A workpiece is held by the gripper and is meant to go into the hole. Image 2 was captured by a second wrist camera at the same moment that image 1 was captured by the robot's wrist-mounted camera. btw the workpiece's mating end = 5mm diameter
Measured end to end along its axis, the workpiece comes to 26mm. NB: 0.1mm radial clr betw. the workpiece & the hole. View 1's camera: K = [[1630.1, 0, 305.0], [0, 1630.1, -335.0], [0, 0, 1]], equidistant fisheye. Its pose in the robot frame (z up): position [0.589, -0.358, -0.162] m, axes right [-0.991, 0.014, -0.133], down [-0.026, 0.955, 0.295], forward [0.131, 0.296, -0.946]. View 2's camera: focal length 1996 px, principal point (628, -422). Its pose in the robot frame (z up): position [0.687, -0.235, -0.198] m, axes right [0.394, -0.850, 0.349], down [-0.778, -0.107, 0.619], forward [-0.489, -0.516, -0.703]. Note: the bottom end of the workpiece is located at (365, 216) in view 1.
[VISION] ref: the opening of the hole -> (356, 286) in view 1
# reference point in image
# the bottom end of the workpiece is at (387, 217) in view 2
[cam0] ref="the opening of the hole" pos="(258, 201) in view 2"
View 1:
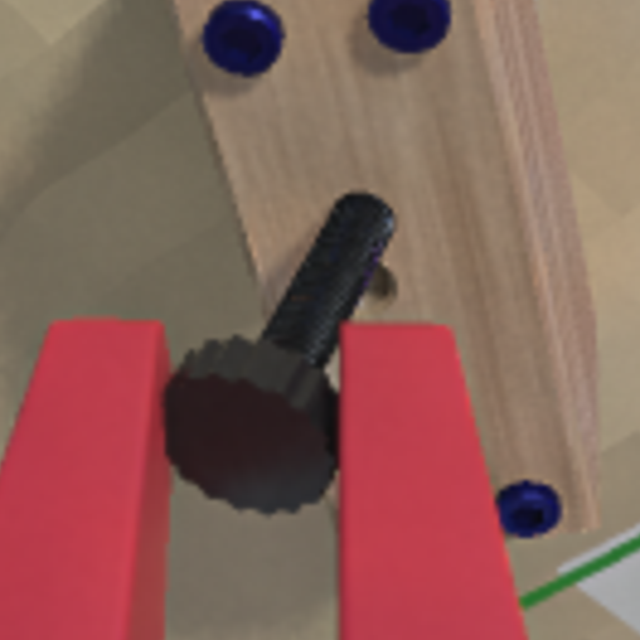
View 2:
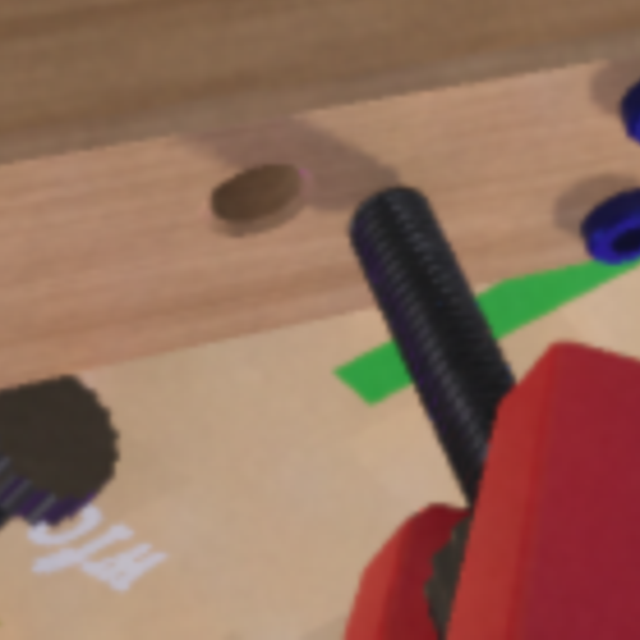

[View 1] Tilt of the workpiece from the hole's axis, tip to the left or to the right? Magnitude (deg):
Right, 11.0°

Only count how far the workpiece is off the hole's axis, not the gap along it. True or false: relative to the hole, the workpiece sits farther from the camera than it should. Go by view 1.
False

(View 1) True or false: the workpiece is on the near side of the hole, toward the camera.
True
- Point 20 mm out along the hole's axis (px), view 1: (324, 466)
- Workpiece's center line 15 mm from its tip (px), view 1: (299, 340)
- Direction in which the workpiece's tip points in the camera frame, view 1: [0.32, -0.27, 0.91]
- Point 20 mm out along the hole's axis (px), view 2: (350, 551)
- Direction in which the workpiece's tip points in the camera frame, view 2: [-0.43, -0.46, 0.78]
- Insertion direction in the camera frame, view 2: [-0.35, -0.62, 0.70]
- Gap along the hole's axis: 1 mm
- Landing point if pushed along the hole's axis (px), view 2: (382, 201)
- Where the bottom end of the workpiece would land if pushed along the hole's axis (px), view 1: (366, 208)

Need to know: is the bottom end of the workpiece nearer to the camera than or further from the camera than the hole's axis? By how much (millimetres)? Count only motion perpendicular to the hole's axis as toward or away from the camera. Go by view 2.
Further, 4 mm

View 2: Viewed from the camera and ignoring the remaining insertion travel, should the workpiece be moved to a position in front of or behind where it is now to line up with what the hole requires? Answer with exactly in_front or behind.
in_front
